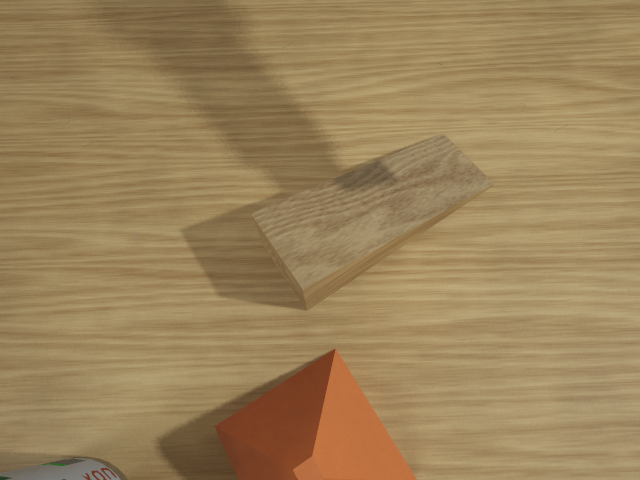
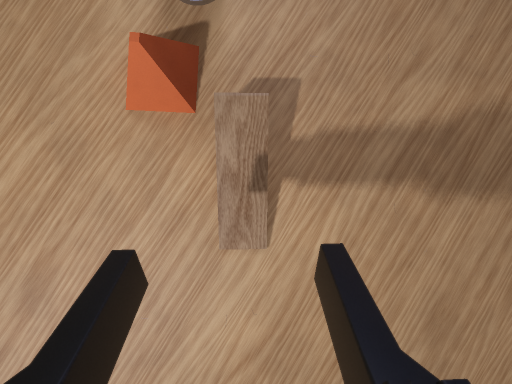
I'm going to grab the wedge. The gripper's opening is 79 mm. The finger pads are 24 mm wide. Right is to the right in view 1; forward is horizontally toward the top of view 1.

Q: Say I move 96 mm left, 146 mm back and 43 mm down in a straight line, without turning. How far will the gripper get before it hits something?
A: All the way
